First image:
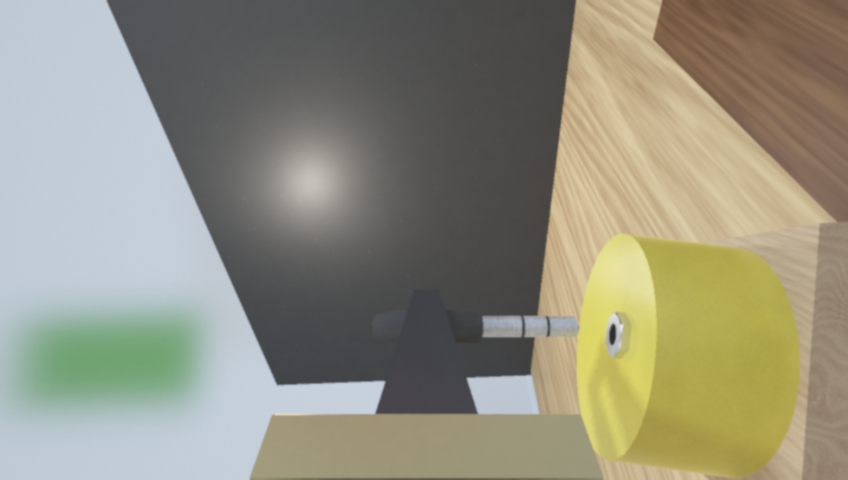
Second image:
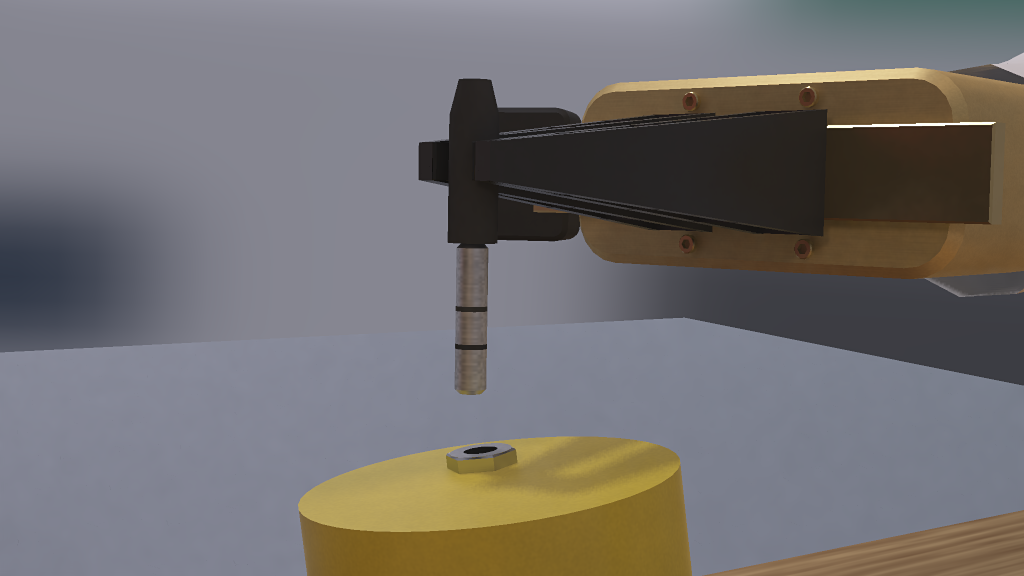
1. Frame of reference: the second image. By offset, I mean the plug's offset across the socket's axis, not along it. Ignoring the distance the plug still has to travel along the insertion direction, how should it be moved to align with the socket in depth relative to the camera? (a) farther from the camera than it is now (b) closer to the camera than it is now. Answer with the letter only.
b
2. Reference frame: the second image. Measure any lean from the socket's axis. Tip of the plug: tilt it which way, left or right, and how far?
7.5° to the right
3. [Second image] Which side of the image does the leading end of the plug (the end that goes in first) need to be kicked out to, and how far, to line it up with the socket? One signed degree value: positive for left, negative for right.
-7.5°
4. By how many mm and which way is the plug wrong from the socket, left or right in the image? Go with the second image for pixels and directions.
1 mm left
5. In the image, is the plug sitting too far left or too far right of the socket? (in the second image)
Left
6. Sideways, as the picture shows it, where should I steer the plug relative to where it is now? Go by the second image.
Further right
